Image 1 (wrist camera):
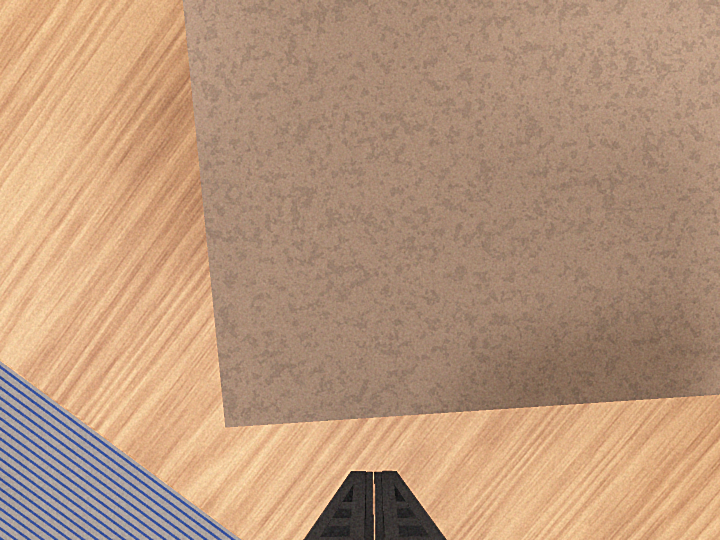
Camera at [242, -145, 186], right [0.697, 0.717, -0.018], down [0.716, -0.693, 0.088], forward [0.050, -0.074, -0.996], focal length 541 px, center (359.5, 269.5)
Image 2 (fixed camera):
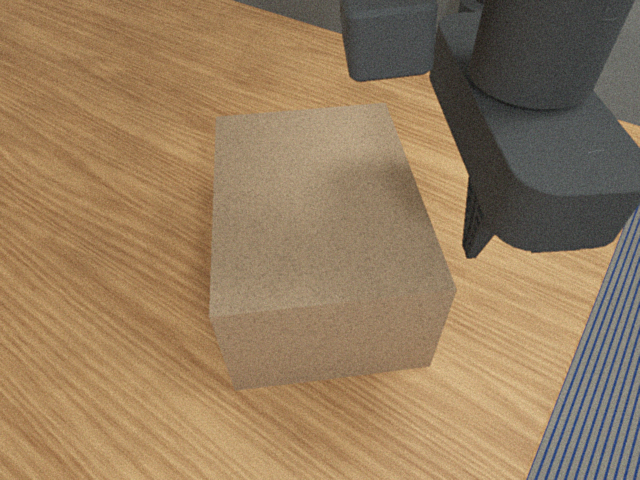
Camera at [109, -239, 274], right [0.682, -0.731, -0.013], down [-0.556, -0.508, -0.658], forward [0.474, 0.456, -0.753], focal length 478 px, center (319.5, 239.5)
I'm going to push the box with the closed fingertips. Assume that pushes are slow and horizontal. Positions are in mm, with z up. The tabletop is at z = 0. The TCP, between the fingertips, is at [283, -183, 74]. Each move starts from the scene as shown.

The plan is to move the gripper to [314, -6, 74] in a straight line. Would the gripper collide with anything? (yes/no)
yes

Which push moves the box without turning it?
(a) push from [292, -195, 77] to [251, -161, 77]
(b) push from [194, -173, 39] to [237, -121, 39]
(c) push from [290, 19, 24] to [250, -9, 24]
(b)

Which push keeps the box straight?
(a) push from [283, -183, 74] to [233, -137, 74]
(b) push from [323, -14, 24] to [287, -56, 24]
(b)
